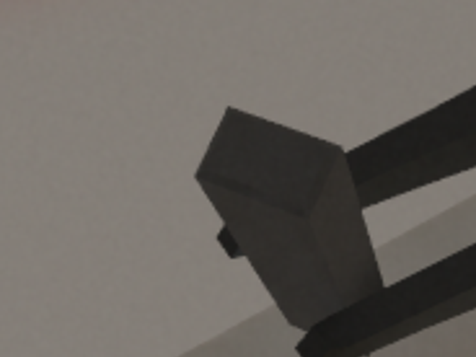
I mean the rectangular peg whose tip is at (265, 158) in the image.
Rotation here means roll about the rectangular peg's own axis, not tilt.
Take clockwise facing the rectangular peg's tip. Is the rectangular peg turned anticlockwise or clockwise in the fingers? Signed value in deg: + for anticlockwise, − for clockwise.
+31
